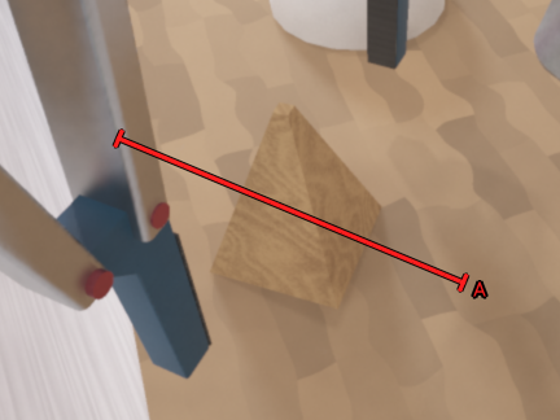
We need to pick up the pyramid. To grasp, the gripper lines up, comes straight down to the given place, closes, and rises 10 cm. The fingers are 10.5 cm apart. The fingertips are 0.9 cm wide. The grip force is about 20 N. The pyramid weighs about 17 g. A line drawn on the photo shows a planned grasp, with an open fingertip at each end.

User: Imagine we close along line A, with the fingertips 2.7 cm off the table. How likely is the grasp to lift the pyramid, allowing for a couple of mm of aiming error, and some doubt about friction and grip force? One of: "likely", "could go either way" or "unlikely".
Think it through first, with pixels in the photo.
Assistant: Open fingertips: (118, 138) and (463, 282)
Way in: clear.
The fingers overlap it by 1.4 cm from their tips.
Width at the pads: 2.0 cm
Once gripped, the pads press on it about 20° from head-on.
Weight: about 17 g
Center of mass: (295, 206), 0.8 cm horizontally from the middle of where it's gripped
The pads can hold that.
Answer: likely
